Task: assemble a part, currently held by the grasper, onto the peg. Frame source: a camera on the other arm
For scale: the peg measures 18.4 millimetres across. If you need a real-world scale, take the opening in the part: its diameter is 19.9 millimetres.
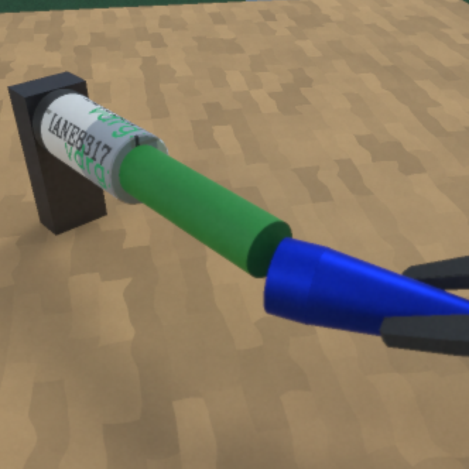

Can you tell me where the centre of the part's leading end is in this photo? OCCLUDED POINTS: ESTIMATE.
[277, 275]

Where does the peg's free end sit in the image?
[270, 250]

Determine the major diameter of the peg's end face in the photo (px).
63 px

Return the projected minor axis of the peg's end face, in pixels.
37 px

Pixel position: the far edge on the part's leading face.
[285, 284]

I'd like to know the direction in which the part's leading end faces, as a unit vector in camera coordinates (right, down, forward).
[-0.92, -0.27, 0.30]

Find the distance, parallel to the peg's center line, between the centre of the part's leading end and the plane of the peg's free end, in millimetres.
5 mm

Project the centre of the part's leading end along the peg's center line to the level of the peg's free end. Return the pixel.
[266, 268]

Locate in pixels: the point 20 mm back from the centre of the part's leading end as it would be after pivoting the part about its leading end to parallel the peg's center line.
[328, 308]

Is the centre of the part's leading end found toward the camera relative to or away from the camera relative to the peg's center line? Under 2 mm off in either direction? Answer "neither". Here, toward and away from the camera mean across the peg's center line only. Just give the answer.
away

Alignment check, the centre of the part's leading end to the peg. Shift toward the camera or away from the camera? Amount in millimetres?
toward, 3 mm

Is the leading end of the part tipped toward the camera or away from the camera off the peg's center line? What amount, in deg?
toward, 18°

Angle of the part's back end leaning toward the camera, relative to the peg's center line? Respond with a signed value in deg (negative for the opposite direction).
-18

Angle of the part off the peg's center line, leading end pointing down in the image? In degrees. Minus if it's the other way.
17

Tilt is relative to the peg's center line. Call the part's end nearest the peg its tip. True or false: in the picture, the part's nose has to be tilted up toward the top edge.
True
